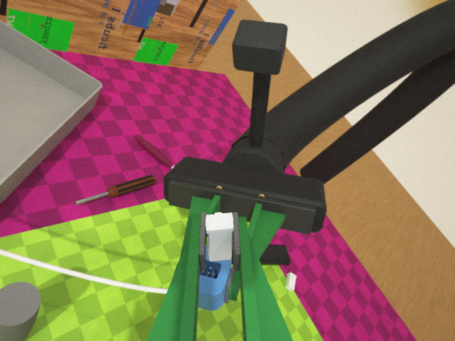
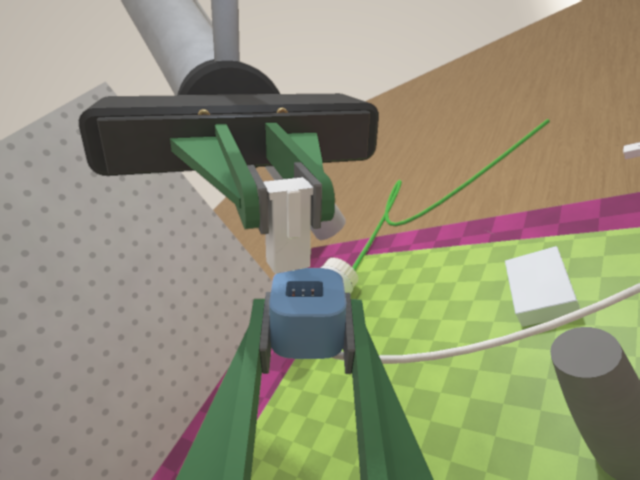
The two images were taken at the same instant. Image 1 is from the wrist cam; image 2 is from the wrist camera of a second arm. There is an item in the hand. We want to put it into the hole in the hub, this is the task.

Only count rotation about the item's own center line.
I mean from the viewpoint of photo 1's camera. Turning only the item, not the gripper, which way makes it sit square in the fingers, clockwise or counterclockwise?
clockwise
